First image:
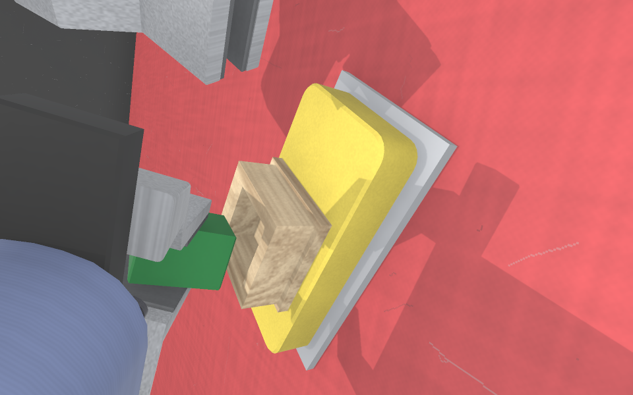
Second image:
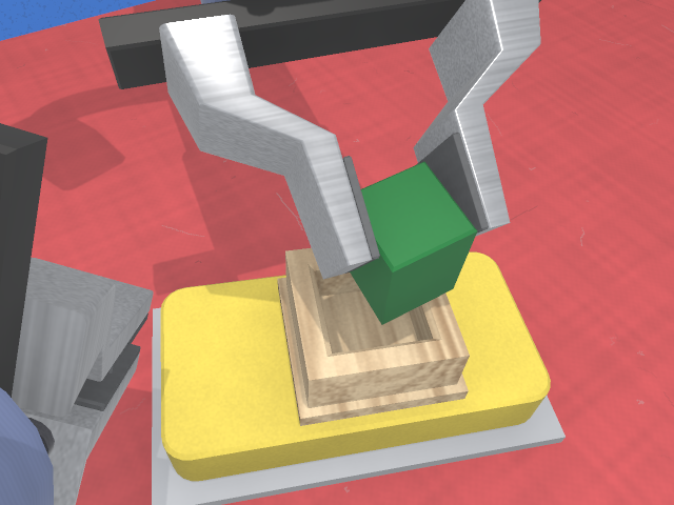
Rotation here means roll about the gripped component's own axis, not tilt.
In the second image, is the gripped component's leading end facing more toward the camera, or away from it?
Away
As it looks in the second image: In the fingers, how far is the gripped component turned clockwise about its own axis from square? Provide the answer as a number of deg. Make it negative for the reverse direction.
-8
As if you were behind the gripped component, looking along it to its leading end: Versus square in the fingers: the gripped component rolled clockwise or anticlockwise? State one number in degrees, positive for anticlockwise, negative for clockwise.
8
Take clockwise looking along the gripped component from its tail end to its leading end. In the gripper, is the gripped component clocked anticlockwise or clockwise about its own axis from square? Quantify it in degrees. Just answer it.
Anticlockwise, 8 deg
